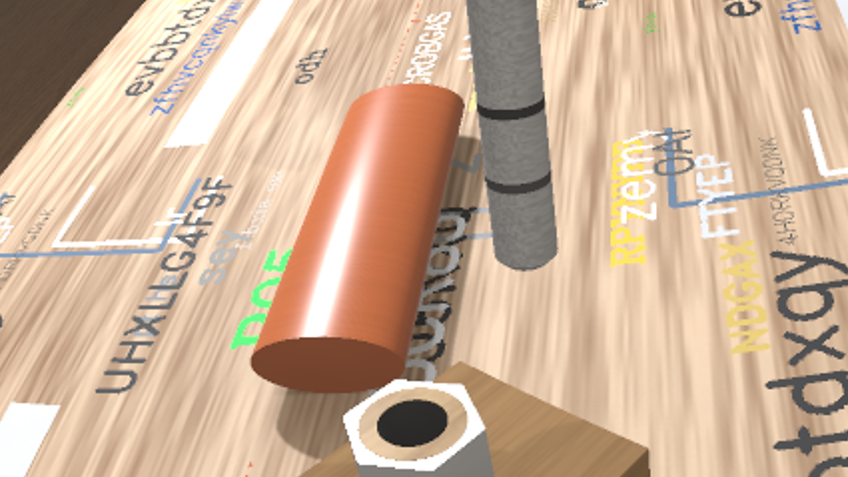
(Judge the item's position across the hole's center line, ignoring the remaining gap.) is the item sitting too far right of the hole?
yes
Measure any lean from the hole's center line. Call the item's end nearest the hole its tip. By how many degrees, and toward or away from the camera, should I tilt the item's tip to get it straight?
2.3 degrees, away from the camera.
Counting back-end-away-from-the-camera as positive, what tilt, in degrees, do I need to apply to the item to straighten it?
-2.3 degrees
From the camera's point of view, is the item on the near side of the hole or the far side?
The far side.
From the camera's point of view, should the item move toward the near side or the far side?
Toward the near side.
